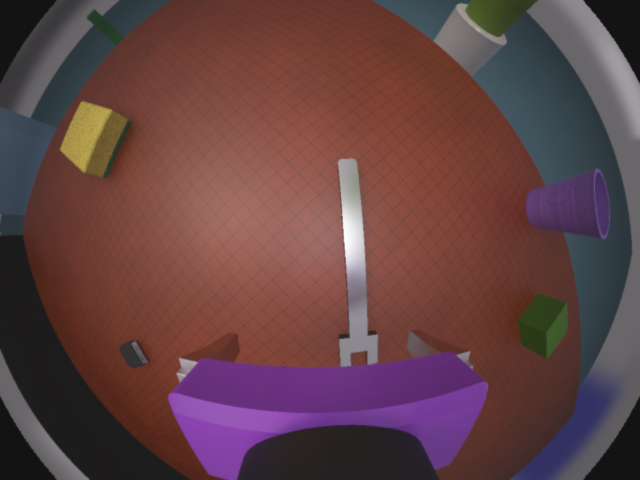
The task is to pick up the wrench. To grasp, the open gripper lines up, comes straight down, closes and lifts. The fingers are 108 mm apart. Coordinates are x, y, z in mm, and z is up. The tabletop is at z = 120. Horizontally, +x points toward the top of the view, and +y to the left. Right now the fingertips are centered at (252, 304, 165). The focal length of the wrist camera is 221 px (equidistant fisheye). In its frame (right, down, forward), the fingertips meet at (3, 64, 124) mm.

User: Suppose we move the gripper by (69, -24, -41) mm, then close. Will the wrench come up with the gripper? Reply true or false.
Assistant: true

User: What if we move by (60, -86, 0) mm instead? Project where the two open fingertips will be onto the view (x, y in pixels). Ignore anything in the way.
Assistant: (381, 248) and (509, 245)

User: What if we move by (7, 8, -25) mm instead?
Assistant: (238, 317) and (387, 316)

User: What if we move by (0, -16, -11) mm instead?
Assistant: (266, 336) and (422, 329)

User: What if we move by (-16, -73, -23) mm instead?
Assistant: (348, 348) and (469, 331)
